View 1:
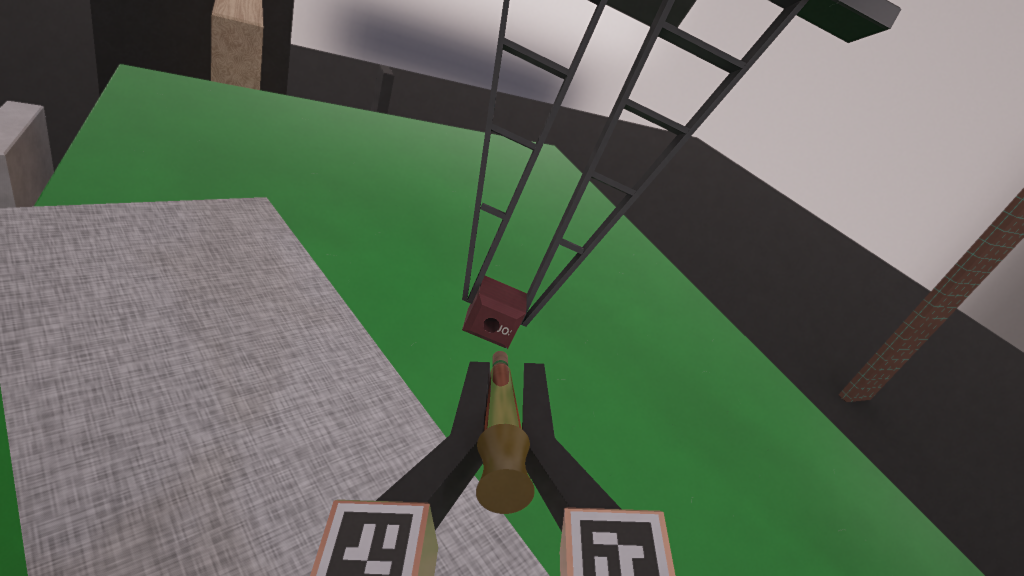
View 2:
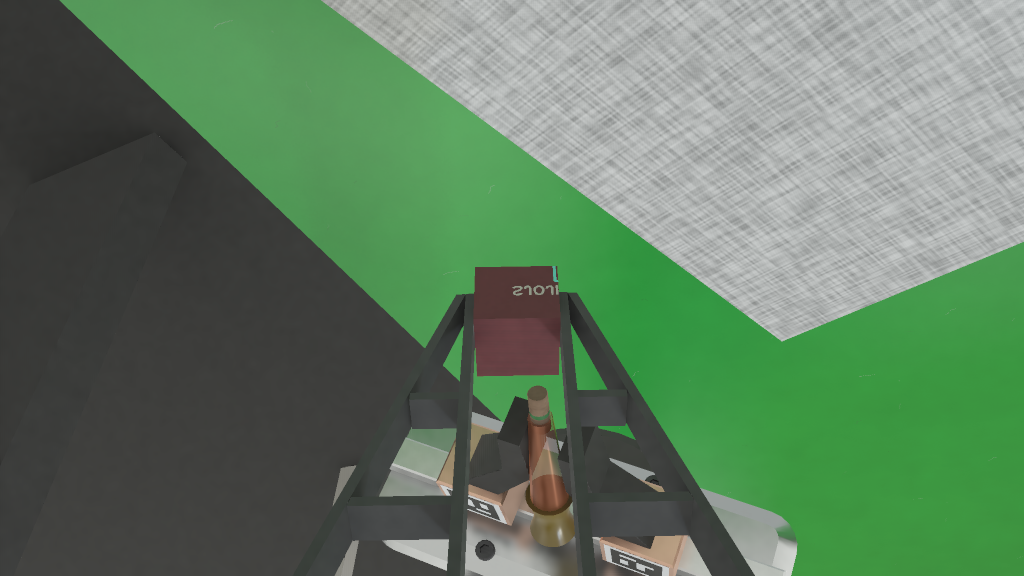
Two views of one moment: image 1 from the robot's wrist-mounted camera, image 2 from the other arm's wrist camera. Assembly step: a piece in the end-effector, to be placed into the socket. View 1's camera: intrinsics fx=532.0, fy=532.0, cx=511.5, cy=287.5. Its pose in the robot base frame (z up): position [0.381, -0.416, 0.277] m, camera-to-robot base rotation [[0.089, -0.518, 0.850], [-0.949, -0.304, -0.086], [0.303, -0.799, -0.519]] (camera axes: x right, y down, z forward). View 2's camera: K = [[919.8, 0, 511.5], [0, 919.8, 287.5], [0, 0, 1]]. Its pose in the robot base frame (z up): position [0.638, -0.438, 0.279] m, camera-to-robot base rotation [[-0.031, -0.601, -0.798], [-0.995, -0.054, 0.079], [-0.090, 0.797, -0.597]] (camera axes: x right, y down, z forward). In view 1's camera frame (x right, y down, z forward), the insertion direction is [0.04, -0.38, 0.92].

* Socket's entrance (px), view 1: [491, 325]
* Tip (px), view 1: [500, 357]
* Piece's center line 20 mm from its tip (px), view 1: [501, 404]
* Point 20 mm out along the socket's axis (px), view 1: [485, 362]
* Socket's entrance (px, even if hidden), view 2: [515, 354]
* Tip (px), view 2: [537, 393]
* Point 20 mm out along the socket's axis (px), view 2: [516, 424]
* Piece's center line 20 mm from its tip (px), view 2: [545, 456]
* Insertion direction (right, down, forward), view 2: [-0.02, -0.72, -0.69]
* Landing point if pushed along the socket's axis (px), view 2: [537, 349]
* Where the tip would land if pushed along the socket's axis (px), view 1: [502, 334]
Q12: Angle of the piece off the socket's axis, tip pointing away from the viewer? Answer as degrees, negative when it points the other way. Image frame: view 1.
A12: -1
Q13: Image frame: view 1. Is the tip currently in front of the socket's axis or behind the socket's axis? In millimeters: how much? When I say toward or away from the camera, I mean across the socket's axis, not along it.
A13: 2.4 mm behind
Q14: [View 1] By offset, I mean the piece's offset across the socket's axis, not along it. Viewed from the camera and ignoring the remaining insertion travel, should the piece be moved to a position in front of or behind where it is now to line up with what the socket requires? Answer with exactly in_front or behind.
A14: in_front
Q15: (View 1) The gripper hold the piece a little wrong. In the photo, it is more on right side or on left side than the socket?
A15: Right side
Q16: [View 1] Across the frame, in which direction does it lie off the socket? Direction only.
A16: right
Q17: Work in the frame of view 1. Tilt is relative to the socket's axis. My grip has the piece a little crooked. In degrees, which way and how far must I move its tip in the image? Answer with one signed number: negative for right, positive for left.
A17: -5°
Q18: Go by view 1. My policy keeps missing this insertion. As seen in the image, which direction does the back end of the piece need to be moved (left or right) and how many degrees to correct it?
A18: Left, 5 degrees
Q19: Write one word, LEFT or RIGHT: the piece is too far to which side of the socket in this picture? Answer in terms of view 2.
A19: RIGHT
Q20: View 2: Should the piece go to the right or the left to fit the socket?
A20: It should go to the left.
